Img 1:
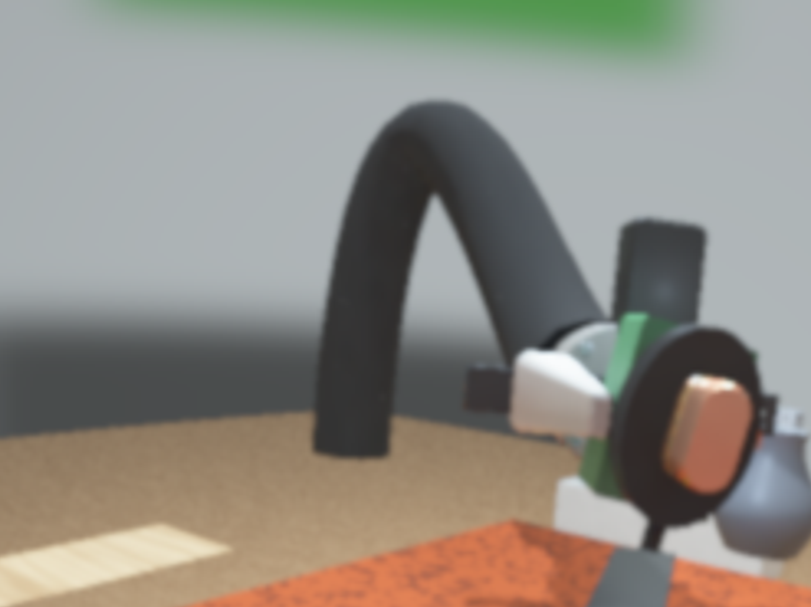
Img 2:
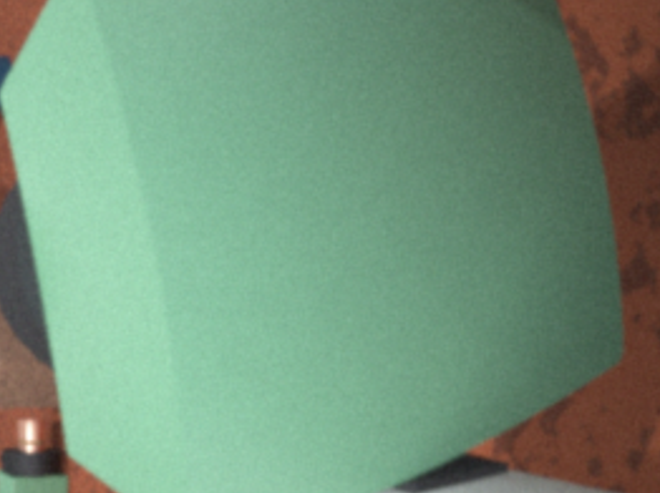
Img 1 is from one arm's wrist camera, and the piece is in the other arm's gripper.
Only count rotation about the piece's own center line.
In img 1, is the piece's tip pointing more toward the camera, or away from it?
toward
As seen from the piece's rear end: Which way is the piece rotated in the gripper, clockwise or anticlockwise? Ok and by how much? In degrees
11 degrees anticlockwise
